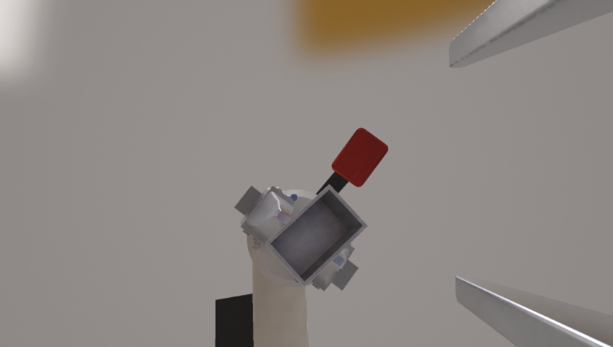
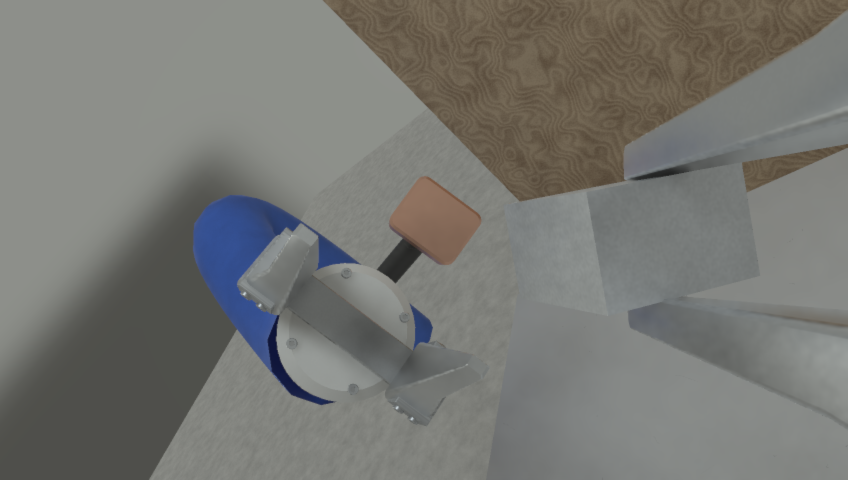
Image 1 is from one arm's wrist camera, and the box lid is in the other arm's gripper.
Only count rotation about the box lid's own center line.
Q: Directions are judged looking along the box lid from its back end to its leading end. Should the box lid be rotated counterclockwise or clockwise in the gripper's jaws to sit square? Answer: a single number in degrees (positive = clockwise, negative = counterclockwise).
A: +10
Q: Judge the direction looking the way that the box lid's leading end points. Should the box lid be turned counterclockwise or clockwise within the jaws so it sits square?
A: Clockwise
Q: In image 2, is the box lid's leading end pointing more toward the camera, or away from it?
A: Away
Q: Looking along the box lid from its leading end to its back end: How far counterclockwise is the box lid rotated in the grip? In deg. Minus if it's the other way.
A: -10
